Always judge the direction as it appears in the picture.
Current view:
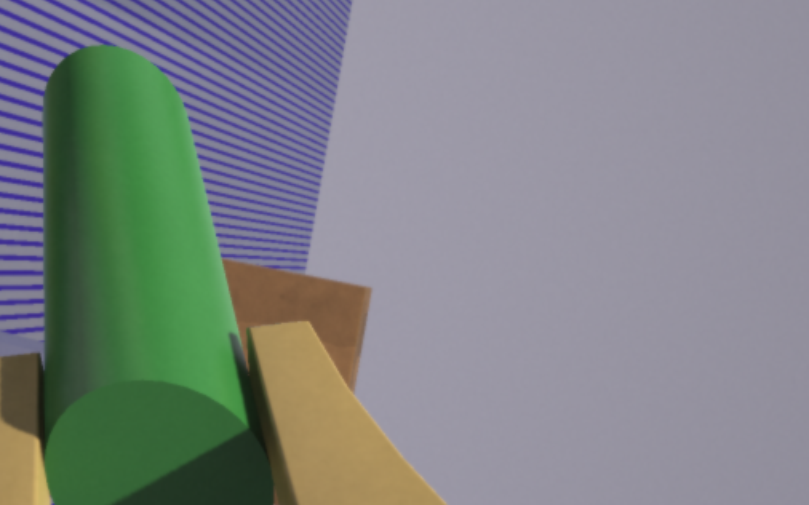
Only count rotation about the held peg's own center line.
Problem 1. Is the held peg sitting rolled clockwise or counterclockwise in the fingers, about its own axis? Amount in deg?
17° counterclockwise
